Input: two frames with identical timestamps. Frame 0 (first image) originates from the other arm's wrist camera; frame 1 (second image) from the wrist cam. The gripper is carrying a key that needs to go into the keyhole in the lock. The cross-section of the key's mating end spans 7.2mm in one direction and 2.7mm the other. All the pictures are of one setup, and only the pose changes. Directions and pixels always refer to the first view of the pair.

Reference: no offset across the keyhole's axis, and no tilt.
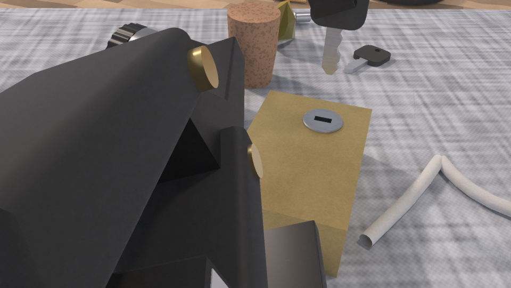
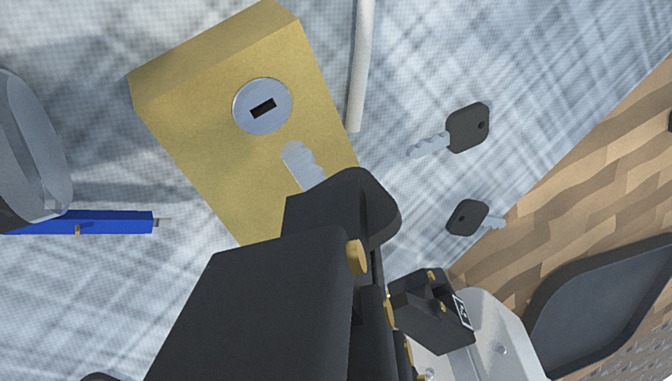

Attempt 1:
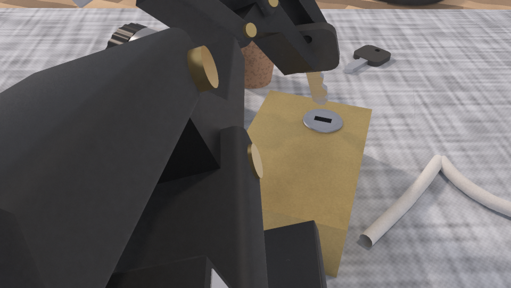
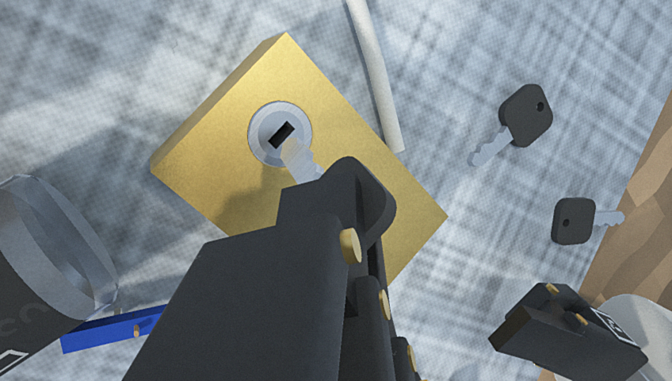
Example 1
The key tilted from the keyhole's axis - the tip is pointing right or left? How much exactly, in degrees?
right, 14 deg
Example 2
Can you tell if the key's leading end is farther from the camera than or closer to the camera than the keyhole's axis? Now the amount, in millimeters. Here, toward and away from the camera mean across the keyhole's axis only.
closer, 0.5 mm
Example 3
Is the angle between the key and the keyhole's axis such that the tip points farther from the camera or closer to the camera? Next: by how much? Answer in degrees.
farther, 17 deg
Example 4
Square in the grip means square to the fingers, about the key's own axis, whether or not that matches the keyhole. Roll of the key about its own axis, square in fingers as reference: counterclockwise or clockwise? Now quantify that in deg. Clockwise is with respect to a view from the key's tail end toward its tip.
counterclockwise, 21 deg
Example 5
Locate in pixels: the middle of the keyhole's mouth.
(322, 119)
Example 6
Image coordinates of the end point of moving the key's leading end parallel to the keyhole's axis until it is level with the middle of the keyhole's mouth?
(319, 119)
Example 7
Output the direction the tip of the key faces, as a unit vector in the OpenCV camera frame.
[0.26, 0.59, 0.76]

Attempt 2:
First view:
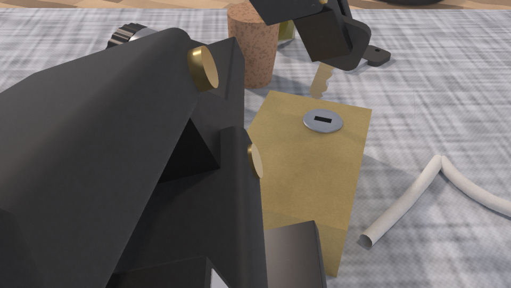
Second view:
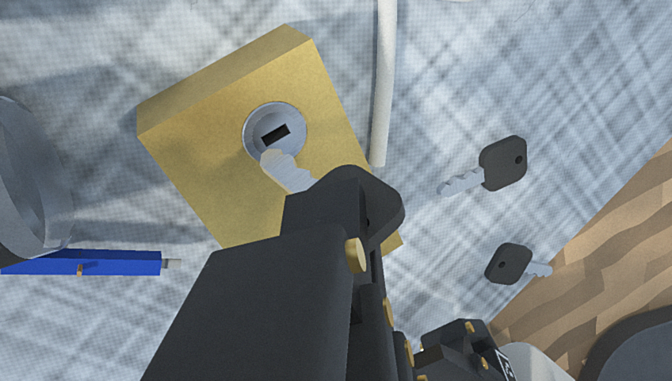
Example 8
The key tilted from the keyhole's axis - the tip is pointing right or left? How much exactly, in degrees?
left, 12 deg
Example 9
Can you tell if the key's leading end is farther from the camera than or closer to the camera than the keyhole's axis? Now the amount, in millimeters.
farther, 1.8 mm
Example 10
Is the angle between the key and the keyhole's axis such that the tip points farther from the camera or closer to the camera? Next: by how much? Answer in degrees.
farther, 13 deg
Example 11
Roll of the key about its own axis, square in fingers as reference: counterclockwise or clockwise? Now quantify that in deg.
clockwise, 1 deg
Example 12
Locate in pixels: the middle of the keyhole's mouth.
(322, 119)
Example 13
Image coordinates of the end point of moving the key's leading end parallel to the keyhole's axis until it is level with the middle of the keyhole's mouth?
(312, 115)
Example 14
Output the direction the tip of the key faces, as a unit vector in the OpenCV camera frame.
[-0.18, 0.59, 0.79]

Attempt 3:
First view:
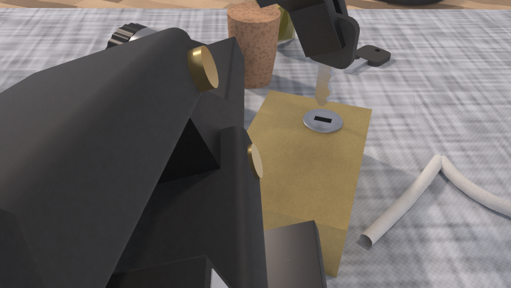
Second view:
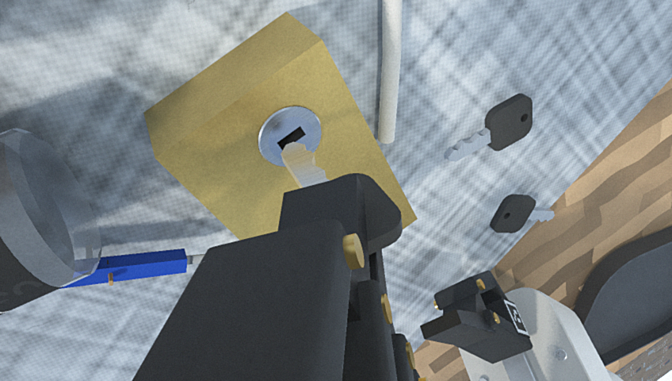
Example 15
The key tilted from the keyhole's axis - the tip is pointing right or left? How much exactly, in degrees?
0 deg
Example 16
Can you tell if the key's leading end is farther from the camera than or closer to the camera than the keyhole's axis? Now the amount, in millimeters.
farther, 2.4 mm
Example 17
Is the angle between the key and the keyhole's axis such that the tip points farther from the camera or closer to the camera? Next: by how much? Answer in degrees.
0 deg
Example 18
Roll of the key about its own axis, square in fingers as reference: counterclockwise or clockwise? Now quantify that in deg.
clockwise, 11 deg
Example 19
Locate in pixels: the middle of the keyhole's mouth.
(322, 119)
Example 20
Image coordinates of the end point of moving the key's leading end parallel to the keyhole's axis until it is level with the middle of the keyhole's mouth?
(320, 116)
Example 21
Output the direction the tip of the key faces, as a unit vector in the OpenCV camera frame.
[-0.02, 0.78, 0.62]

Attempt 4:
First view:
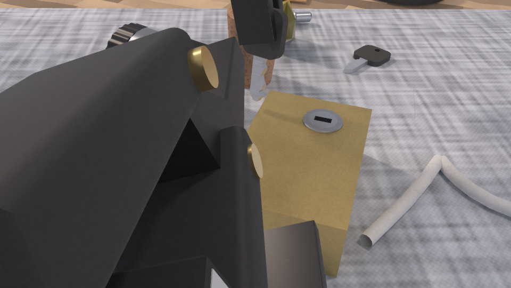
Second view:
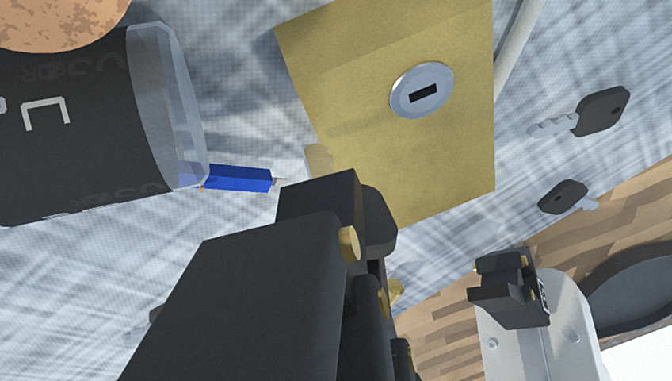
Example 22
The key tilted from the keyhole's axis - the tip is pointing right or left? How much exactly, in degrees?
left, 3 deg
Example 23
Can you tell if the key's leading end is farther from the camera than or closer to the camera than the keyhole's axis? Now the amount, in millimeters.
farther, 6.6 mm
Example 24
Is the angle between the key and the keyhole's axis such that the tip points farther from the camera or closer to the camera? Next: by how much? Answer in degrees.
closer, 14 deg
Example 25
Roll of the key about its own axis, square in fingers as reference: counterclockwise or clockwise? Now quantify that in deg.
clockwise, 23 deg
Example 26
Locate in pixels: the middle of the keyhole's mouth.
(322, 119)
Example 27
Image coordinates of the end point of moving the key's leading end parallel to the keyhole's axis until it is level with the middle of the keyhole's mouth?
(256, 106)
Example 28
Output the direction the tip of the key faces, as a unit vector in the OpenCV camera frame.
[-0.11, 0.90, 0.41]
